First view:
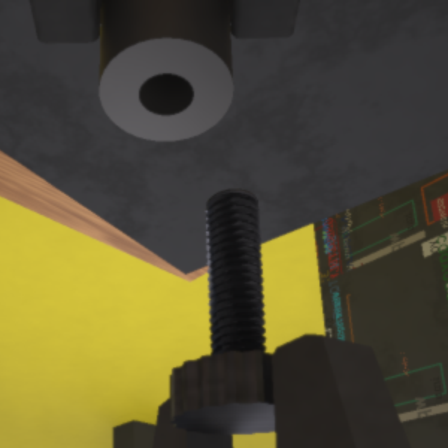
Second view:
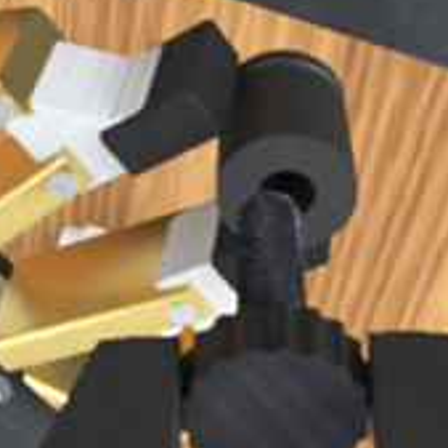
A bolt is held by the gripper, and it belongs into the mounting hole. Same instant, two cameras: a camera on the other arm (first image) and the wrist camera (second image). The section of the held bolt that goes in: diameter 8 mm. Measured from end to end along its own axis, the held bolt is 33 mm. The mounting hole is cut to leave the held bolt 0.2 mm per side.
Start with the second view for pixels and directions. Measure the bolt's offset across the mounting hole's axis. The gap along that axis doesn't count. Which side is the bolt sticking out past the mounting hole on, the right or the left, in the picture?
left
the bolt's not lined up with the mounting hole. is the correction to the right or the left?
to the right
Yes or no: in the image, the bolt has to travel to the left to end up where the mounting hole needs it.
No
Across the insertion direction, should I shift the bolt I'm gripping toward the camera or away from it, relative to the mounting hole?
I should shift it away from the camera.
